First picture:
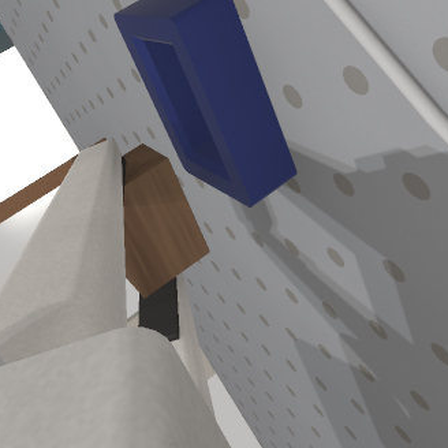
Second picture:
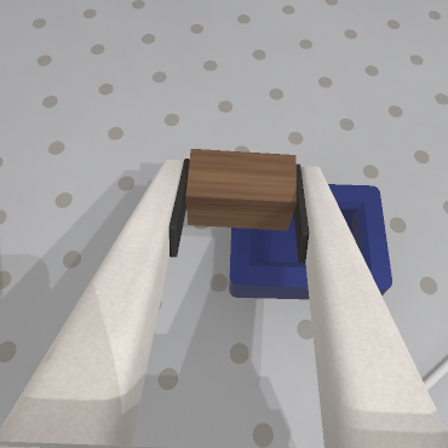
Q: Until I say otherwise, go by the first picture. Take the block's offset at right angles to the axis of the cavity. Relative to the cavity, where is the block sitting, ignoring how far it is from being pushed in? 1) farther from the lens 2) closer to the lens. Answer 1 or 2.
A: 1

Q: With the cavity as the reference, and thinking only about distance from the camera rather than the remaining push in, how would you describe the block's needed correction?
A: Closer to the camera

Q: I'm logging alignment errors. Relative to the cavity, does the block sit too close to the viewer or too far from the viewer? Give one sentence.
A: It sits too far from the viewer.

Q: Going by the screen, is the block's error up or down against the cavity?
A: The error is down on the screen.
